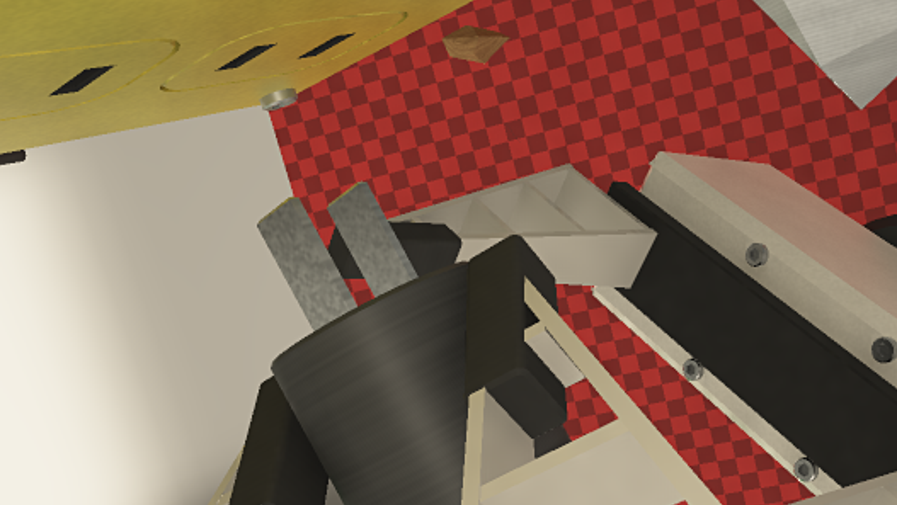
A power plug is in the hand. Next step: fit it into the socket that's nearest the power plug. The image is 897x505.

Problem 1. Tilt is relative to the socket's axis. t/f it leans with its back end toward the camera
true
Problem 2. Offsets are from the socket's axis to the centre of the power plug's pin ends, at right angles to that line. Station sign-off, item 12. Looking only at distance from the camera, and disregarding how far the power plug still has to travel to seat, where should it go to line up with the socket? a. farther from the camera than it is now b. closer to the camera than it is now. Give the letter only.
a
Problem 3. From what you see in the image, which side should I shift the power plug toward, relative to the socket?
The right
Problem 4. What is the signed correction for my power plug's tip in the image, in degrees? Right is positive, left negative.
9°
